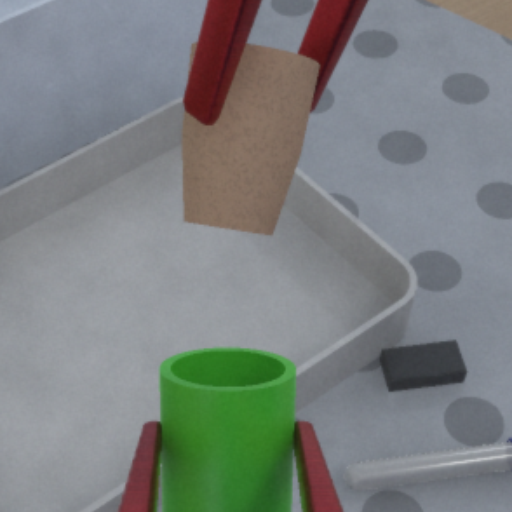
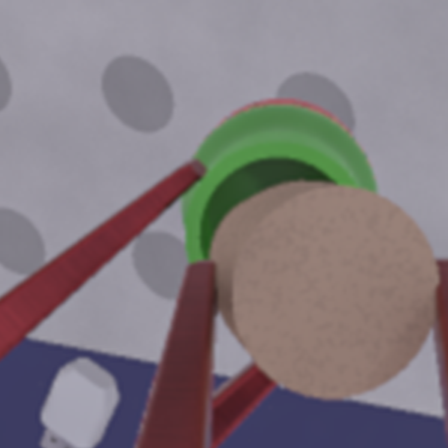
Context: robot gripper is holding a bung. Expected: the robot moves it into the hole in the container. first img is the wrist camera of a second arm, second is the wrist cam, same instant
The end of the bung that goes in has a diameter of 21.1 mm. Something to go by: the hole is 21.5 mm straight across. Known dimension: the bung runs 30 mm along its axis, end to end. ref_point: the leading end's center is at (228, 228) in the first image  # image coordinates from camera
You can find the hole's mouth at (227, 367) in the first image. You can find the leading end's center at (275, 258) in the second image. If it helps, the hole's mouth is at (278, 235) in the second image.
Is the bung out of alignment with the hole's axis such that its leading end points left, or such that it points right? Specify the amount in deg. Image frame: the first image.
left, 9°
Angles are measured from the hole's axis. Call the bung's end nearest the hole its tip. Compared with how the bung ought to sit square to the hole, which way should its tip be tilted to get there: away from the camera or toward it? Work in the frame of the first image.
Away from the camera
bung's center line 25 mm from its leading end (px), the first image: (251, 83)
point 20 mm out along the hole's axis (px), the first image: (228, 261)
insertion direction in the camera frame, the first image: [0.00, 0.94, 0.35]
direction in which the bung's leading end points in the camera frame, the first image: [-0.16, 0.97, 0.18]
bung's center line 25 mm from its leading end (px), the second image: (326, 287)
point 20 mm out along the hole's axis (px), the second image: (276, 252)
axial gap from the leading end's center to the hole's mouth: 26.0 mm
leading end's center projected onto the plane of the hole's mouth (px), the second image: (276, 235)
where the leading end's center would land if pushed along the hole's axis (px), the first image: (227, 368)
